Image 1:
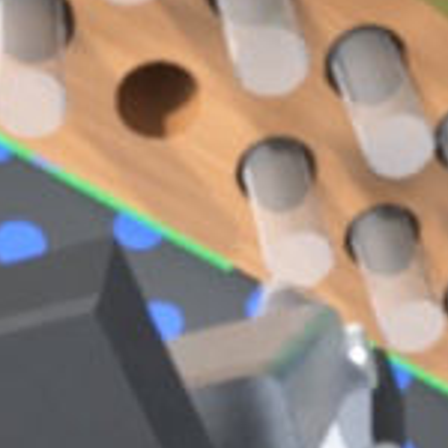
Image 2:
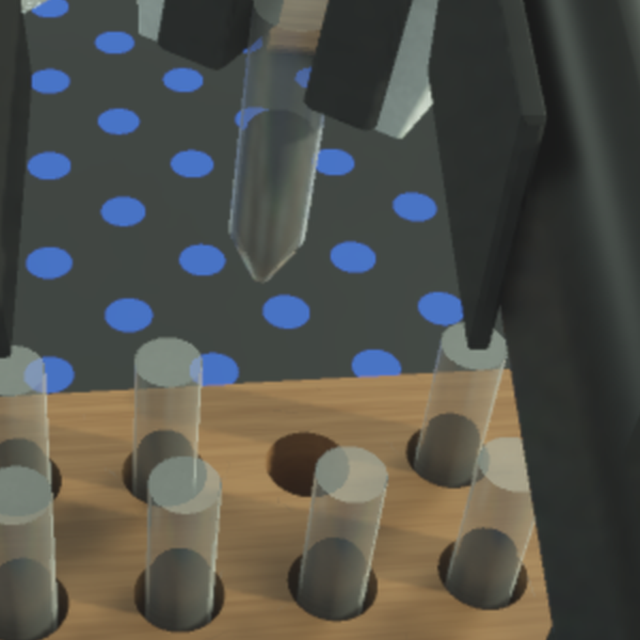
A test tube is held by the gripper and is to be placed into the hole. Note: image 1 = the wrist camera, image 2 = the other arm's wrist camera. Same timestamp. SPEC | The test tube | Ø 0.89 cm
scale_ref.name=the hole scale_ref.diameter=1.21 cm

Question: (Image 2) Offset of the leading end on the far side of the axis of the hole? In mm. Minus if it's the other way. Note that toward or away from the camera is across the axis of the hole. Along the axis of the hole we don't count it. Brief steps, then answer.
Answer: Image 2: leading end at [261, 275], hole at [307, 464]
Image 1: leading end at [277, 285], hole at [159, 100]
Let g be the gap along the axis, d the offset away from image 2's camera, and s the offset to the right in image 2
s ≈ -8.9 mm
In image 2 it looks 21.6 mm out along the axis: 0.65 g + 0.76 d + 0.02 s = 21.6
In image 1 it looks 10.3 mm across the axis (right is positive): -0.83 d - 0.55 s = 10.3
Solving: g = 41.1 mm, d = -6.5 mm
Final answer: -6.5
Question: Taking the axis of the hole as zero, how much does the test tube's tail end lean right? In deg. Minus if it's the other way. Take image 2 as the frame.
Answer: 2
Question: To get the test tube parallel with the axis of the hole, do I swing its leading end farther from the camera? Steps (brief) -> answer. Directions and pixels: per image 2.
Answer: If it were straight, the test tube would be seen about 47° from end-on
It's seen about 41° from end-on
Its tail end leans 47 - 41 = 6° closer to the camera, so its leading end points farther from the camera
Final answer: No
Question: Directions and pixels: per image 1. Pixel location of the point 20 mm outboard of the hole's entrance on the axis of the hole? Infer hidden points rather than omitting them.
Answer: [170, 175]
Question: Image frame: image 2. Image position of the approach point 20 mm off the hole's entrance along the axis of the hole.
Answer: [321, 367]
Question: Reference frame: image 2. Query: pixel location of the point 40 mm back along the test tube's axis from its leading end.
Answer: [296, 12]
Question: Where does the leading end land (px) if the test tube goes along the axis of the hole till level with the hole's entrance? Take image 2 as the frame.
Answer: [240, 491]
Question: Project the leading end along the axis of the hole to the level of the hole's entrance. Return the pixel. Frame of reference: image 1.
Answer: [236, 115]
